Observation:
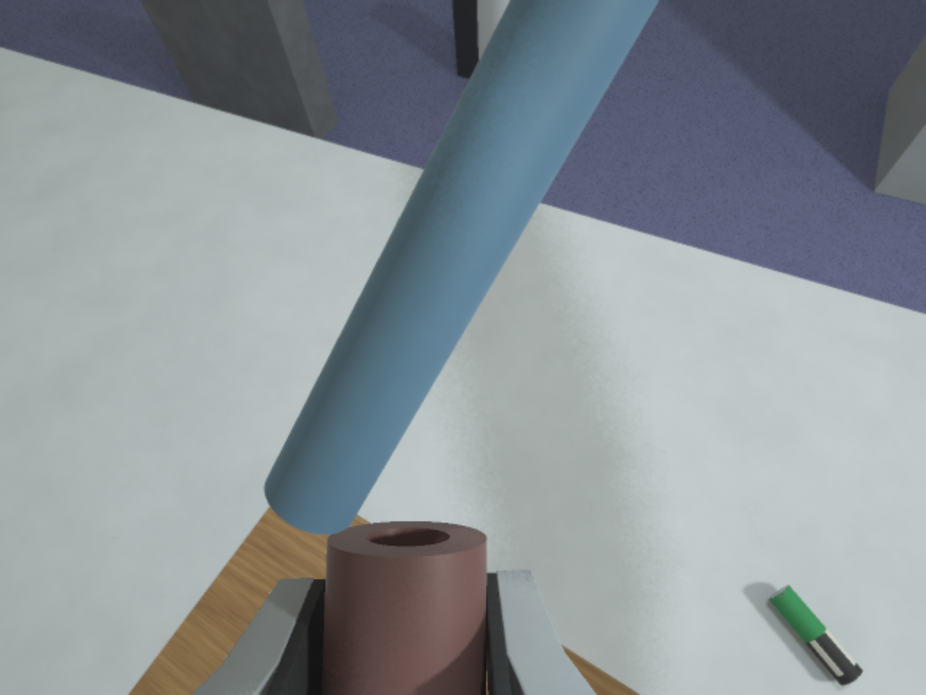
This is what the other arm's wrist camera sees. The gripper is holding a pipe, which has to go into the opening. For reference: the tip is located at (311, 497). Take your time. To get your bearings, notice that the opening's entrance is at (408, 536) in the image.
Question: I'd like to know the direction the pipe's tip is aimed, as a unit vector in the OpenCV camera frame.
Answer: [-0.49, 0.82, 0.30]

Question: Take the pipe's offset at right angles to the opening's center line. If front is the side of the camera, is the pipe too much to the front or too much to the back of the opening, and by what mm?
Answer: Too much to the front, 13 mm.

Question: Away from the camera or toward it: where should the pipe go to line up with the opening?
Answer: Away from it

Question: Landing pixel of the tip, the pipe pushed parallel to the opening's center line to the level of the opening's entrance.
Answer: (308, 561)

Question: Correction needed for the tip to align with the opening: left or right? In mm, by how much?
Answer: right, 14 mm

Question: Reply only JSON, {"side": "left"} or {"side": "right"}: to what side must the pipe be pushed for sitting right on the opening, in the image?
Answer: {"side": "right"}

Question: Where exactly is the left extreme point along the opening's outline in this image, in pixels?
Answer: (365, 537)

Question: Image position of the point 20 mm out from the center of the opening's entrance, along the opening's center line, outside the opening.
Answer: (410, 408)

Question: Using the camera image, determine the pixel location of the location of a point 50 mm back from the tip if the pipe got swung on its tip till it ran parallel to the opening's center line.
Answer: (326, 135)

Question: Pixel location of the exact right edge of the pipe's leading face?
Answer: (355, 512)

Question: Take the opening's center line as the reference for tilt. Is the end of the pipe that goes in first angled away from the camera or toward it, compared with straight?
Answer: away

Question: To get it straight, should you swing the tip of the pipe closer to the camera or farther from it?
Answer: closer

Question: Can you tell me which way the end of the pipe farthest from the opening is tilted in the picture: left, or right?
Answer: Right

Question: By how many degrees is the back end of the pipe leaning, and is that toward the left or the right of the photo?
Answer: 24°, toward the right.
